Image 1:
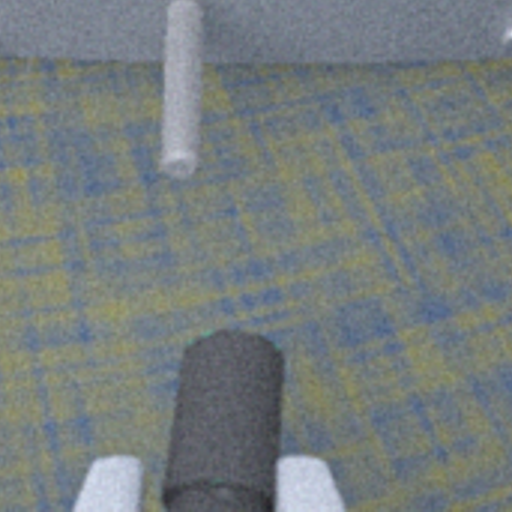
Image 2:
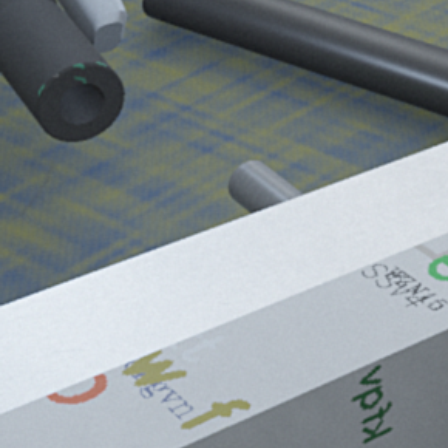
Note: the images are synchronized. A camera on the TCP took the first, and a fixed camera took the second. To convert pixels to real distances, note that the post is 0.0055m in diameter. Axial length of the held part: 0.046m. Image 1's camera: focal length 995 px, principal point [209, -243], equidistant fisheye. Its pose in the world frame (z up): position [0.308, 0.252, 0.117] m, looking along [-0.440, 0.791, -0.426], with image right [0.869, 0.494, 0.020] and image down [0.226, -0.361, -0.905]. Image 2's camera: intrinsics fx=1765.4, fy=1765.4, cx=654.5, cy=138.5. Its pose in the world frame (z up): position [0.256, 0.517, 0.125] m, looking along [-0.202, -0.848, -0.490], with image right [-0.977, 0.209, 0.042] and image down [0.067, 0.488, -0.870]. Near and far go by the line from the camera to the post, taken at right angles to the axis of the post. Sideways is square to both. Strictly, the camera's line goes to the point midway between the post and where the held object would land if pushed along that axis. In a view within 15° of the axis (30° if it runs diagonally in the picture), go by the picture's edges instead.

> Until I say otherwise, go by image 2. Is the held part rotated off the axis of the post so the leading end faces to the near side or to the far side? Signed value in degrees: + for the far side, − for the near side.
-0.2
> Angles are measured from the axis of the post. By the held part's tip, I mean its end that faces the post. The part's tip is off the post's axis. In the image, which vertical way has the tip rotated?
Down
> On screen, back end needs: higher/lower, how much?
Lower, 6.9°
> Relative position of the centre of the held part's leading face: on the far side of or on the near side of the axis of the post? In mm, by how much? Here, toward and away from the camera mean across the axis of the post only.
Near side, 4 mm
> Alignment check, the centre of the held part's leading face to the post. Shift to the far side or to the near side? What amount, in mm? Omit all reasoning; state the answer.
Far side, 4 mm
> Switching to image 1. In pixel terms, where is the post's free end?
[180, 168]
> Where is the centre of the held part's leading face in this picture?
[233, 356]
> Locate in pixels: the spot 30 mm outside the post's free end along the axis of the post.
[175, 358]
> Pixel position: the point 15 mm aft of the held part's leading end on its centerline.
[222, 466]
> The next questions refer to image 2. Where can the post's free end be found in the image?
[245, 179]
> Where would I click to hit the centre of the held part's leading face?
[82, 103]
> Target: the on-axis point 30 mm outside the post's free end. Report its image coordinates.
[127, 86]
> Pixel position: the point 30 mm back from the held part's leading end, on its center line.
[2, 3]
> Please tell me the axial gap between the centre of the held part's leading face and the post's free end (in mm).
29 mm
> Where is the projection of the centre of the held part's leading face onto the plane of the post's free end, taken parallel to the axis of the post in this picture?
[196, 198]
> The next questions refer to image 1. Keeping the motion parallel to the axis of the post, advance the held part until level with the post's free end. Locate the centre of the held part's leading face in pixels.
[230, 170]
